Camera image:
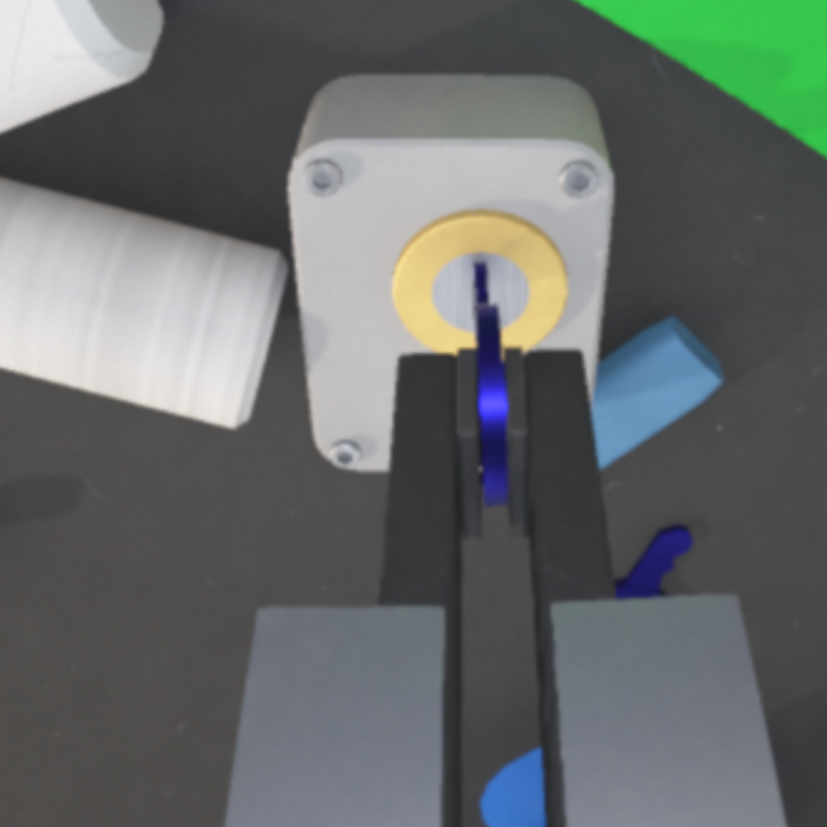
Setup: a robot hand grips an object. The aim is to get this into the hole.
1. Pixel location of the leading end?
[479, 275]
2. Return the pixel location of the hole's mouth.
[480, 293]
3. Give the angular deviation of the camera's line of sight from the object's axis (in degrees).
29.3 degrees
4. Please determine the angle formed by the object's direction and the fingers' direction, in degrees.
4.5 degrees
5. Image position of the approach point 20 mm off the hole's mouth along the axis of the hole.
[482, 376]
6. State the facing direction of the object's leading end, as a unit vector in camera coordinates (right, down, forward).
[-0.05, -0.57, 0.82]
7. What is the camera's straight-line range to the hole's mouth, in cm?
16.3 cm
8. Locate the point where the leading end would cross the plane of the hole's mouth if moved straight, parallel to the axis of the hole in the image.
[479, 274]
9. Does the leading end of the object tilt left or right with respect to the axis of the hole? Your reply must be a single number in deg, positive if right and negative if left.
-1.9
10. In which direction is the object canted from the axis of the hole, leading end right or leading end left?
left
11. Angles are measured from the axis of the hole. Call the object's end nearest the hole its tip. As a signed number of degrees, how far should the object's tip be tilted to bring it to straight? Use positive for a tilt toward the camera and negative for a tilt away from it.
+4.2°
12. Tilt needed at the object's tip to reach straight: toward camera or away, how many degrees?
Toward, 4.2°
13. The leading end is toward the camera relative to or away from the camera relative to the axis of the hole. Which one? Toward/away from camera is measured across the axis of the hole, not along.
toward
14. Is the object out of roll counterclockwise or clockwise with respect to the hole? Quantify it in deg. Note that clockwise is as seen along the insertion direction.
counterclockwise, 2.5 degrees
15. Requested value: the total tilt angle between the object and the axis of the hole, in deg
4.6 degrees
